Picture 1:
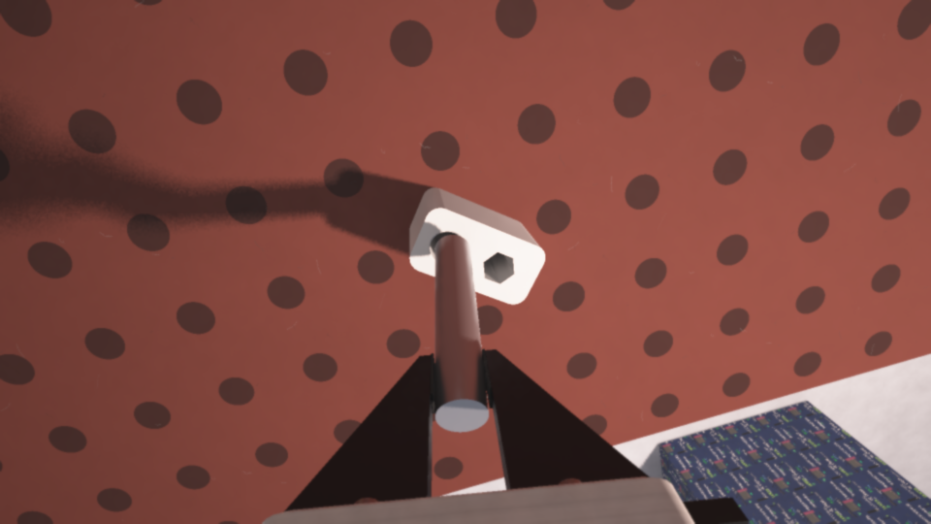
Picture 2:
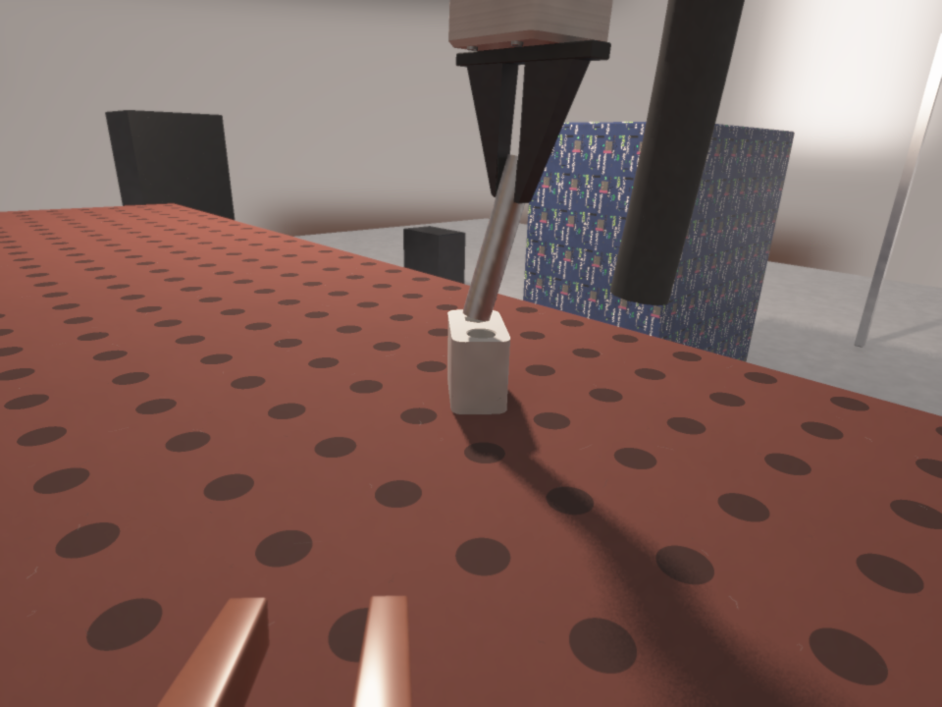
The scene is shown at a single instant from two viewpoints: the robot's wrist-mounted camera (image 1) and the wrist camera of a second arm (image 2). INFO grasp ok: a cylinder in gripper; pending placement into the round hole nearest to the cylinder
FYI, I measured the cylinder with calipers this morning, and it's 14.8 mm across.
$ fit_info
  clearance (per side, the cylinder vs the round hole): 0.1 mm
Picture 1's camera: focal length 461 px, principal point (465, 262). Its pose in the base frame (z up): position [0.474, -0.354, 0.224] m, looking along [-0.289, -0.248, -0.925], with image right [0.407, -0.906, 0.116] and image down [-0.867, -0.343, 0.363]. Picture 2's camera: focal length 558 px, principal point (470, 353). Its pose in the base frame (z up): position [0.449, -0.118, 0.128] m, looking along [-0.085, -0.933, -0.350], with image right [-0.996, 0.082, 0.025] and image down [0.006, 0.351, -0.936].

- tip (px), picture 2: (476, 316)
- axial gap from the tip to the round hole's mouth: 9 mm
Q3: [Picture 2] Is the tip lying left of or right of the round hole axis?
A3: left
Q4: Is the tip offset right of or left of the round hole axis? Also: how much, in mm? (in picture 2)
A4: left, 3 mm
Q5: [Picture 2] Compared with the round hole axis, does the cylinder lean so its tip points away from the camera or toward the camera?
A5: toward
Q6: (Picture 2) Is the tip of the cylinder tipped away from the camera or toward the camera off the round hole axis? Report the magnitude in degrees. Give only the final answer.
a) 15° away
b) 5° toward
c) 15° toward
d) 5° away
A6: b
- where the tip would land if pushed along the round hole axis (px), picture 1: (450, 242)
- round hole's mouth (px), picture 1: (447, 248)
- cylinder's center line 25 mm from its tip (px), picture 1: (454, 288)
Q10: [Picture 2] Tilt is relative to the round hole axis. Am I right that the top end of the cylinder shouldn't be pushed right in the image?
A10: Yes
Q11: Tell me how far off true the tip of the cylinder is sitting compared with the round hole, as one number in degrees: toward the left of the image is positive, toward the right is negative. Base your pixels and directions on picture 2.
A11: 15°
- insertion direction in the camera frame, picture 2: [-0.02, 0.94, 0.35]
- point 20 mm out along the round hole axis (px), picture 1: (451, 265)
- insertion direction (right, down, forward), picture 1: [-0.12, -0.36, 0.92]
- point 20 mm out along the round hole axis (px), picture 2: (482, 296)
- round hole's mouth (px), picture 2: (481, 333)
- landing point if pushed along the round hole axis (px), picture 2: (475, 332)
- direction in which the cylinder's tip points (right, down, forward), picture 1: [-0.06, -0.59, 0.80]
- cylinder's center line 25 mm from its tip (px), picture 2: (489, 269)
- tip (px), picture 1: (452, 249)
